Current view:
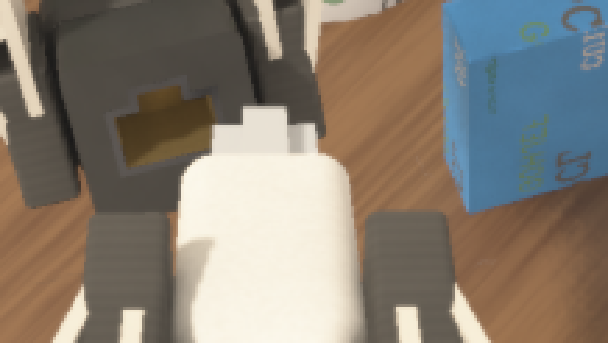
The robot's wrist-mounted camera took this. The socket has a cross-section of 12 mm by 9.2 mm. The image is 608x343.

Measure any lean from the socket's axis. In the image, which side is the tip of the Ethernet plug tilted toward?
Right
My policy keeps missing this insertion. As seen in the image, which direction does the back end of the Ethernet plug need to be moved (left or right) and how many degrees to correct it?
Right, 8 degrees
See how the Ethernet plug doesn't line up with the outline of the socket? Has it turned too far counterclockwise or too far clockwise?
clockwise
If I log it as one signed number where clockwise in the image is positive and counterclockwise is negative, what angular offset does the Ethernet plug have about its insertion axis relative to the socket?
11°
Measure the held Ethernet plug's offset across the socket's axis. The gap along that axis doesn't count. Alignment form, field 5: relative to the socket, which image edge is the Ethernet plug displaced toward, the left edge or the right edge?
Right edge
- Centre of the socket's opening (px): (168, 131)
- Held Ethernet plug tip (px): (264, 150)
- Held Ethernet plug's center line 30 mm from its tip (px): (267, 282)
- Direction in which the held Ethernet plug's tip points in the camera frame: [-0.01, -0.49, 0.87]
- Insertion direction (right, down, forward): [-0.16, -0.47, 0.87]
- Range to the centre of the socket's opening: 19.4 cm
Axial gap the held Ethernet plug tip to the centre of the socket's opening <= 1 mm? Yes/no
No
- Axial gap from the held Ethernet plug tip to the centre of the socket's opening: 11.8 mm
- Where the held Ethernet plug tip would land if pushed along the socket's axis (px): (248, 109)
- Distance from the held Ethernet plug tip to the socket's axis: 10.1 mm
